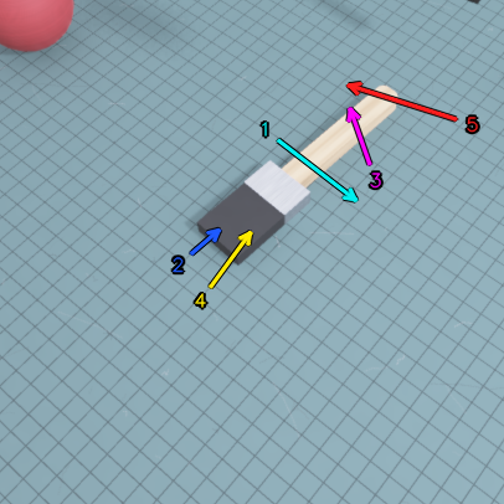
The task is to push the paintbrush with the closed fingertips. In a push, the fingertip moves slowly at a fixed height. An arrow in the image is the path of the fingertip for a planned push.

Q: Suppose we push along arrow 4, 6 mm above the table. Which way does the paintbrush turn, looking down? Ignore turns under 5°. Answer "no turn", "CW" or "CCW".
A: no turn
